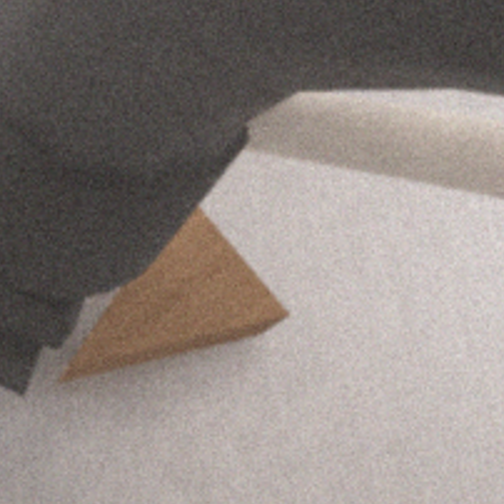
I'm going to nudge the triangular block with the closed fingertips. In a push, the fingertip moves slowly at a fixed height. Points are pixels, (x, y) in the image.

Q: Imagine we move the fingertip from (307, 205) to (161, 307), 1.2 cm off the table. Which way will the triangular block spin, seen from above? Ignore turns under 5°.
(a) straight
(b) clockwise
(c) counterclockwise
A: a

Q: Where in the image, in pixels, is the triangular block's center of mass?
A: (172, 299)

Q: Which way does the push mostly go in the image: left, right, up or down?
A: left
